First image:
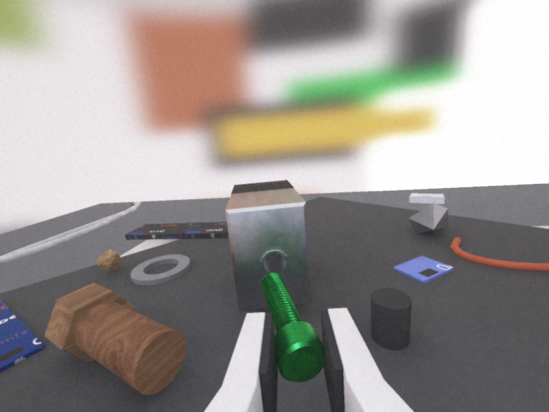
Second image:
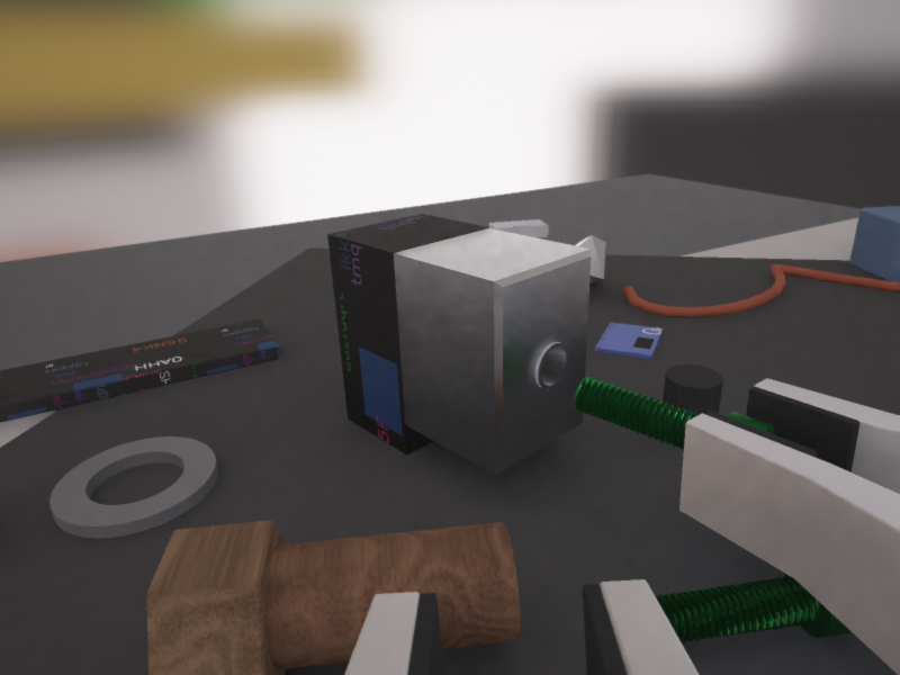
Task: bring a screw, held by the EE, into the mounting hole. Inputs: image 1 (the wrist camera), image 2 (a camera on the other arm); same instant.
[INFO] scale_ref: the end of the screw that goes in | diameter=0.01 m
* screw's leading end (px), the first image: (271, 281)
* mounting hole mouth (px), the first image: (274, 263)
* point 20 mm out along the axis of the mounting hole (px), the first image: (278, 284)
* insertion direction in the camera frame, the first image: [-0.08, -0.24, 0.97]
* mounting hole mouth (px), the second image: (554, 366)
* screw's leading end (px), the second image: (582, 393)
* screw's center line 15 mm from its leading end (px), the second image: (634, 411)
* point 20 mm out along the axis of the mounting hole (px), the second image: (614, 389)
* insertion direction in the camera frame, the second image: [-0.68, -0.26, 0.68]
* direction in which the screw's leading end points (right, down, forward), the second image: [-0.78, -0.27, 0.57]
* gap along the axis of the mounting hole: 12.0 mm
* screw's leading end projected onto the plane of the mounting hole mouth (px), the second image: (547, 379)
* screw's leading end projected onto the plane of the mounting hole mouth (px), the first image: (270, 269)
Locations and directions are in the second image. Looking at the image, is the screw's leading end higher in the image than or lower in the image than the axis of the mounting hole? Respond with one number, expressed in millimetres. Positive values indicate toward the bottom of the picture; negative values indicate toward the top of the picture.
+4.0
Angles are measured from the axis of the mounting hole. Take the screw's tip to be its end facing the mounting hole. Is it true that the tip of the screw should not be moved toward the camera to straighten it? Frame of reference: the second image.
Yes
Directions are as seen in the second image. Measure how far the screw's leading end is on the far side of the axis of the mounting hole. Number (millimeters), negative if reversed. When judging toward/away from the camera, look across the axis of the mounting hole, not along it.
-0.7
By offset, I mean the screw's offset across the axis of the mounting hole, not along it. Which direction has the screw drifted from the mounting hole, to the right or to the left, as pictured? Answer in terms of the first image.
It has drifted to the left.
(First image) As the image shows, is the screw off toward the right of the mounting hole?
No
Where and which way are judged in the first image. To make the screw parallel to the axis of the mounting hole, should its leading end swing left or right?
right
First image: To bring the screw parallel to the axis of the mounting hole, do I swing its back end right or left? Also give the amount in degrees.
left, 8 degrees
